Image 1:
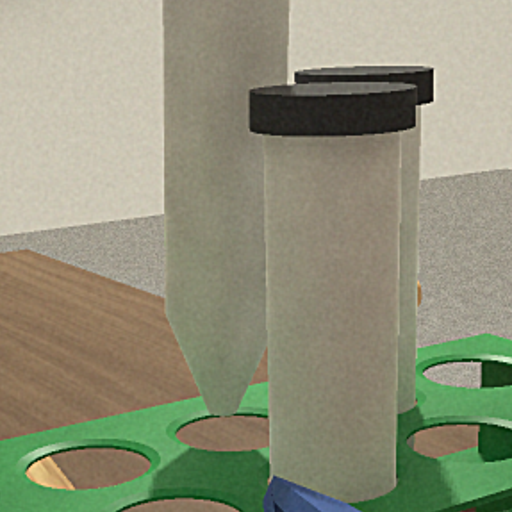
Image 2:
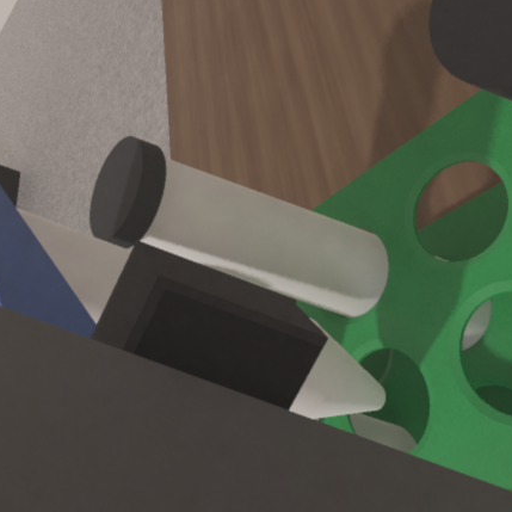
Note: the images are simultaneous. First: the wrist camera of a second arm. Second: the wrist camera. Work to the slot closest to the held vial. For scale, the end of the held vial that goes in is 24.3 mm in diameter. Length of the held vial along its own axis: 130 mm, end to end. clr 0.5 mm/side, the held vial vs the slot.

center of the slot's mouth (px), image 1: (233, 427)
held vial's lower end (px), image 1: (222, 411)
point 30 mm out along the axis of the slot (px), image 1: (229, 291)
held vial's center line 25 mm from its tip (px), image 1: (223, 297)
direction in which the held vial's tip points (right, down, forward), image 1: [-0.01, 0.93, 0.36]
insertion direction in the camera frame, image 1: [0.03, 0.94, 0.33]
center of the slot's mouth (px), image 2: (382, 400)
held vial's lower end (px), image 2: (375, 396)
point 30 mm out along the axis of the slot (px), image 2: (273, 364)
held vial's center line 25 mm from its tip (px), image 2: (282, 362)
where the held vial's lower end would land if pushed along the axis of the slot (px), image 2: (389, 401)
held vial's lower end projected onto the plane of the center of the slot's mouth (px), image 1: (223, 428)
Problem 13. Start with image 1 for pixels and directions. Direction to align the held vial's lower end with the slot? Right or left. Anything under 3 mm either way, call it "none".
none
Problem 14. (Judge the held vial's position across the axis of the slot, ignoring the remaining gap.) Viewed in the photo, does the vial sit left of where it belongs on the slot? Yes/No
Yes
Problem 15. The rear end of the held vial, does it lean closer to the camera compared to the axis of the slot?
yes
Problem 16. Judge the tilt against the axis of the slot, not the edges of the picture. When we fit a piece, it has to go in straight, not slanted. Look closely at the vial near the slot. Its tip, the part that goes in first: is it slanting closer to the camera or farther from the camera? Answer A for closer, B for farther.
B
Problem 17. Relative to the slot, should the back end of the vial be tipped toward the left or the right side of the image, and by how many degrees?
Toward the left side, 2 degrees
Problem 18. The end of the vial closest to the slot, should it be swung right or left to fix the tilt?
It should be swung right.
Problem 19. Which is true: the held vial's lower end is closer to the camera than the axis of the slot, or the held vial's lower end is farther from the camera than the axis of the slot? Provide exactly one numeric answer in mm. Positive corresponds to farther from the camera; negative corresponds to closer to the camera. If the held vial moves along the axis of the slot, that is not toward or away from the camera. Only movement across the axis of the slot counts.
0
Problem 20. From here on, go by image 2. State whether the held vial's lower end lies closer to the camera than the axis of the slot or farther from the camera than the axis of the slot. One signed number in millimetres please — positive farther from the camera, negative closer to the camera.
-2
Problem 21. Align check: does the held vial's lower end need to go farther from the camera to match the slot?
yes
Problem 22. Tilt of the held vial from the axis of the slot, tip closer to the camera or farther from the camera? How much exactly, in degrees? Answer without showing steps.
2 degrees closer
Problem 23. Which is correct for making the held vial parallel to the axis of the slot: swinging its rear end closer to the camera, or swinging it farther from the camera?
closer
